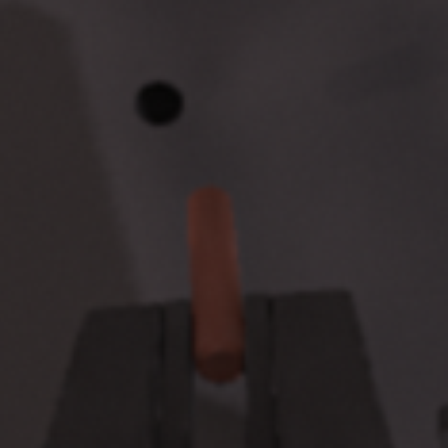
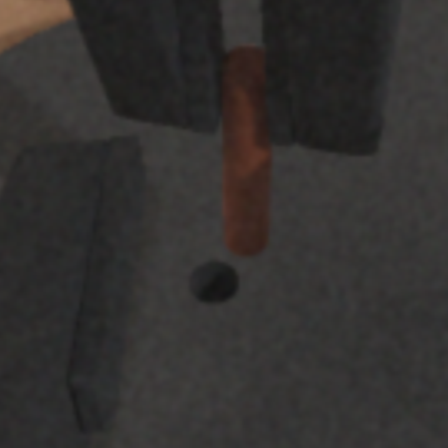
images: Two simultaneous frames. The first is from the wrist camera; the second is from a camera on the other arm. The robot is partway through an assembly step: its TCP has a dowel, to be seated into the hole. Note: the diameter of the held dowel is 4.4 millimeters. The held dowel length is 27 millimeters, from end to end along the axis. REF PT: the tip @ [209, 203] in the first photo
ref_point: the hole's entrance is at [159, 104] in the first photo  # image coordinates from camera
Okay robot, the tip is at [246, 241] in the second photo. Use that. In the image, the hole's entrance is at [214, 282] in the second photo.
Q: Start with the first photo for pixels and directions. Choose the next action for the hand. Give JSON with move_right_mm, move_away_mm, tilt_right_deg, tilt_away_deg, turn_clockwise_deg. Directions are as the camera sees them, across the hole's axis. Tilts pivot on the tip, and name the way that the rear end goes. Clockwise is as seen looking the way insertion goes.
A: {"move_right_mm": -5.5, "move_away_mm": -2.9, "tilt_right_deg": -2, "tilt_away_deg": 1, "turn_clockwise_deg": 0}
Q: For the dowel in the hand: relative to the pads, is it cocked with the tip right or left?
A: Left
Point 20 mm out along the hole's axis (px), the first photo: [151, 197]
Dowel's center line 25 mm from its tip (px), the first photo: [220, 353]
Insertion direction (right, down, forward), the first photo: [-0.01, -0.59, 0.81]
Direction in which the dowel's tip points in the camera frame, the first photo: [-0.05, -0.57, 0.82]
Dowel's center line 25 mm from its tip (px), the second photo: [248, 75]
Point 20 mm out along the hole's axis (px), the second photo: [201, 174]
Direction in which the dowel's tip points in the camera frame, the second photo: [-0.04, 0.58, 0.81]
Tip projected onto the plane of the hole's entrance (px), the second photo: [252, 320]
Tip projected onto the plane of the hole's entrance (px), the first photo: [209, 130]
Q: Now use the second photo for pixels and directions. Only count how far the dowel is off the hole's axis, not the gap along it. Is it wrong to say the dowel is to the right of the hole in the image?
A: No
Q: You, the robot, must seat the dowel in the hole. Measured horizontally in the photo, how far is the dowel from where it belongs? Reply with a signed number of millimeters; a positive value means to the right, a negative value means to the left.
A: +4 mm
